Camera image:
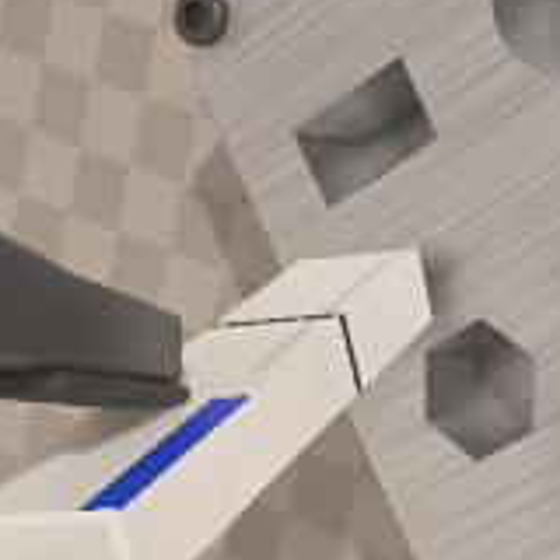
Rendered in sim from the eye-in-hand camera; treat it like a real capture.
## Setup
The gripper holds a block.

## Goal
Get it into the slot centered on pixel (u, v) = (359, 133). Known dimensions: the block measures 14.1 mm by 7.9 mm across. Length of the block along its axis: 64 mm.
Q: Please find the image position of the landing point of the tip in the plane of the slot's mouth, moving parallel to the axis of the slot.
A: (384, 287)
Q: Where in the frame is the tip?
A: (367, 288)
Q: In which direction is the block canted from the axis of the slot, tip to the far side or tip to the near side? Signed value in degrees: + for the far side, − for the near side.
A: 11
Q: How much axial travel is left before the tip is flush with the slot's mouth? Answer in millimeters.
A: 3.5 mm
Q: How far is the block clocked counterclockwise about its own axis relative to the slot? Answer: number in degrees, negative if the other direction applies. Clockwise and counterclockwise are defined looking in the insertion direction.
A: -24
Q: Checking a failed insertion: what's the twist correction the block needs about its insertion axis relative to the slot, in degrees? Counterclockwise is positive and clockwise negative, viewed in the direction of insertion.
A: 24°
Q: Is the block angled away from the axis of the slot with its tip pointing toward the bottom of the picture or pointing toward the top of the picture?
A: Up
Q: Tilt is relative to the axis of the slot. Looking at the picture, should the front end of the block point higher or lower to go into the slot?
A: lower
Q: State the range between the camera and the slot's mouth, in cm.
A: 17.7 cm
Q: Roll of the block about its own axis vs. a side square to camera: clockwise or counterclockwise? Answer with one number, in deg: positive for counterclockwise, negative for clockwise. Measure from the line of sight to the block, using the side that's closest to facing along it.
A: -31
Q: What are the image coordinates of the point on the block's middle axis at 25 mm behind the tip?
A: (270, 371)
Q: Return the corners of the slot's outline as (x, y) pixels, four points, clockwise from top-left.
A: (289, 131), (395, 55), (433, 135), (325, 208)
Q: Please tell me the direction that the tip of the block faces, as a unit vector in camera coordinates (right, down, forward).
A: [0.27, -0.41, 0.87]
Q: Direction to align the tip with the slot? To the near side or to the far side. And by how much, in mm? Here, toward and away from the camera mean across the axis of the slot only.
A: 4.0 mm to the far side
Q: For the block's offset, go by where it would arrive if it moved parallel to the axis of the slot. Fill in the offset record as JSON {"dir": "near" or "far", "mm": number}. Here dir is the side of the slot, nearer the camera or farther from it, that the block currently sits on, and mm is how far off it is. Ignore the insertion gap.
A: {"dir": "near", "mm": 4.0}
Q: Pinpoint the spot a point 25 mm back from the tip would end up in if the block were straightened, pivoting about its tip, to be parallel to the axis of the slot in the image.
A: (223, 291)
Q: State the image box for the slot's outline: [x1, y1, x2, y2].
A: [289, 55, 433, 208]
